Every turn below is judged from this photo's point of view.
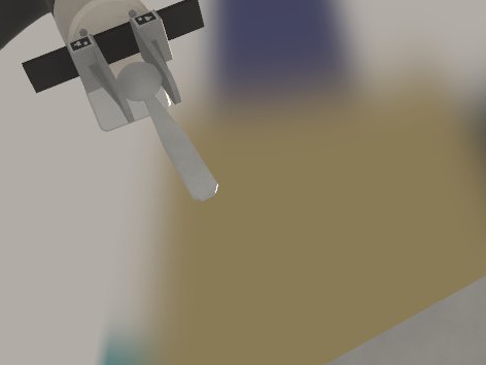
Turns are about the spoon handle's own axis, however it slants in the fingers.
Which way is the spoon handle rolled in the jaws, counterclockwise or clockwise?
Counterclockwise
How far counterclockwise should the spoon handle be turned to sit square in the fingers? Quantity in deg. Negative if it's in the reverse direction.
-5
